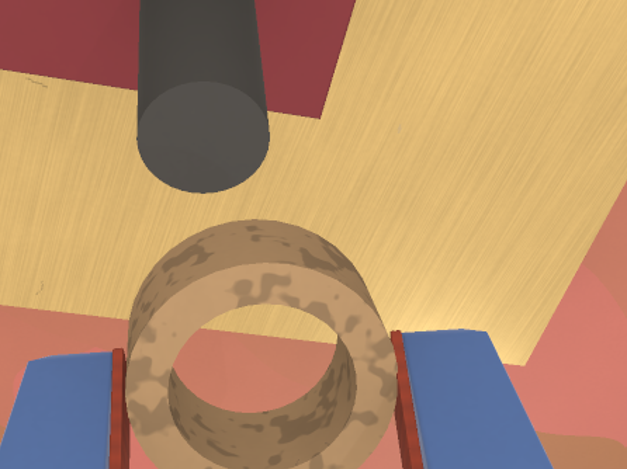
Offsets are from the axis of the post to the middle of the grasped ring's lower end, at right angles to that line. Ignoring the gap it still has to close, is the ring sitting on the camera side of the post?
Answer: Yes
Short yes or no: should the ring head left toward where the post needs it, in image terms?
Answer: Yes
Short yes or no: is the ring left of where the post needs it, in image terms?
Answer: No
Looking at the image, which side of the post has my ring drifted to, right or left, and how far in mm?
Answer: Right, 3 mm
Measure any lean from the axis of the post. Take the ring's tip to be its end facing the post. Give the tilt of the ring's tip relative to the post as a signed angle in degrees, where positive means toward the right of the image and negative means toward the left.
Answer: -2°
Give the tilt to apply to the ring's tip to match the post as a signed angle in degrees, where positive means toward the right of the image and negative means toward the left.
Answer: +2°
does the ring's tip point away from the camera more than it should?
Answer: yes
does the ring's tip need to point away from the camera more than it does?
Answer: no
